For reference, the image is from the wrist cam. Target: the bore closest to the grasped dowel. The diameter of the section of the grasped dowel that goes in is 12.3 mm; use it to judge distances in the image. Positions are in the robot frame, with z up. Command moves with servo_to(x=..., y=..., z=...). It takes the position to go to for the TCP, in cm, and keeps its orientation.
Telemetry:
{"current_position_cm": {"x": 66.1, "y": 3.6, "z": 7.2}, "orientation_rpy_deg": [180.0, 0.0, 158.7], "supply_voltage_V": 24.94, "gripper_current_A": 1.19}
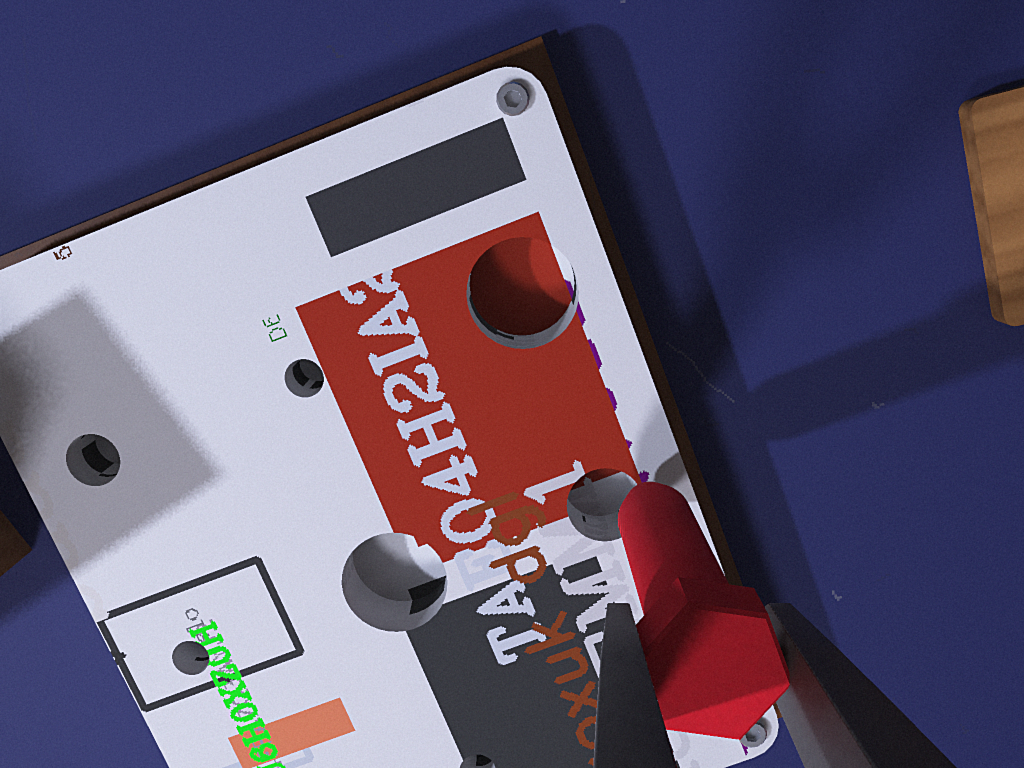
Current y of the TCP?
3.6 cm
